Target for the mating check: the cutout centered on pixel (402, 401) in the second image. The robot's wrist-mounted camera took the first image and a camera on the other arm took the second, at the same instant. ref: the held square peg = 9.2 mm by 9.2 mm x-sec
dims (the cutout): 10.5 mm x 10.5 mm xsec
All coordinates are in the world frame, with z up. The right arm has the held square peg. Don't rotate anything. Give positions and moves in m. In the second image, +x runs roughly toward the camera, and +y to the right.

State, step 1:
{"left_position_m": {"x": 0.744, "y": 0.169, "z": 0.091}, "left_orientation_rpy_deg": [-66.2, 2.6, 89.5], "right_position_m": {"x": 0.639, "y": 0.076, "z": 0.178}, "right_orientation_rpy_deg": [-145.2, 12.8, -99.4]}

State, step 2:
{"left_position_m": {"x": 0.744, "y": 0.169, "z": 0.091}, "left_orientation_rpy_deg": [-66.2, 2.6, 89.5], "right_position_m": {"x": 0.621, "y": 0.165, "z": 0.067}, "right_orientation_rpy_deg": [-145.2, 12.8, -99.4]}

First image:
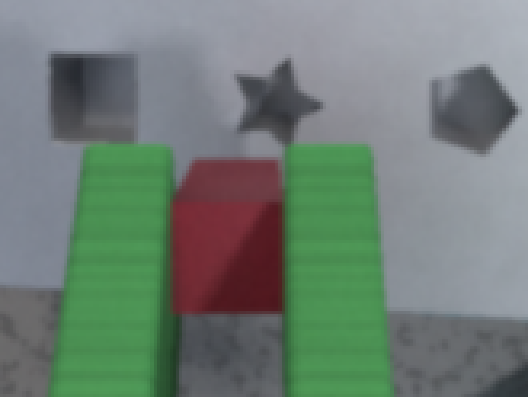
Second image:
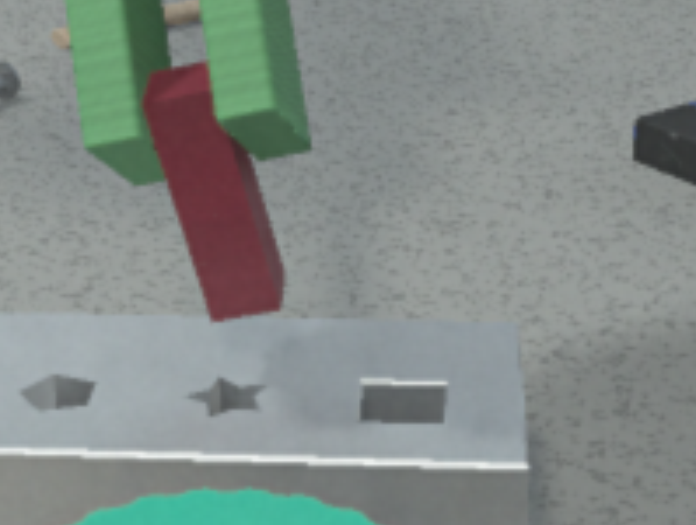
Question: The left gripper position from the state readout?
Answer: {"x": 0.744, "y": 0.169, "z": 0.091}

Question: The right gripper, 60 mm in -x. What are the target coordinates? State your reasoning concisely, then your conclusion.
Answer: Now at {"x": 0.621, "y": 0.165, "z": 0.067}
Move by {"x": -0.060, "y": 0.000, "z": 0.000}
x: 0.621 - 0.060 = 0.561
y: 0.165 + 0.000 = 0.165
z: 0.067 + 0.000 = 0.067
Answer: {"x": 0.561, "y": 0.165, "z": 0.067}

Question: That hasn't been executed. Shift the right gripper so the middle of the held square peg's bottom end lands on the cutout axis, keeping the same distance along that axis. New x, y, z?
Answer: {"x": 0.633, "y": 0.183, "z": 0.067}
